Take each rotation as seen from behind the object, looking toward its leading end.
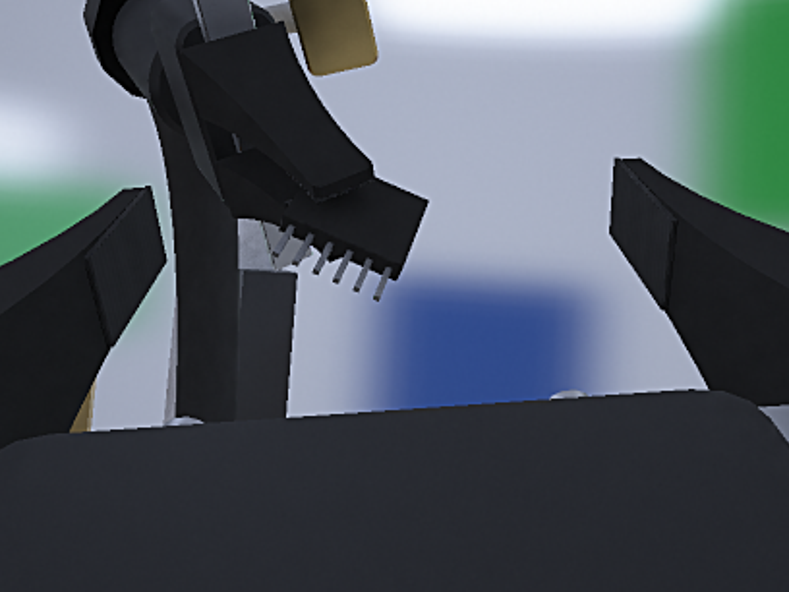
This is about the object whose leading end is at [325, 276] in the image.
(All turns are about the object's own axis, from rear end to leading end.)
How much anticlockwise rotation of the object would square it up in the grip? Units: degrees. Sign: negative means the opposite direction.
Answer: -27
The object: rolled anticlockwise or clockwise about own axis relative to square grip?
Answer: Anticlockwise
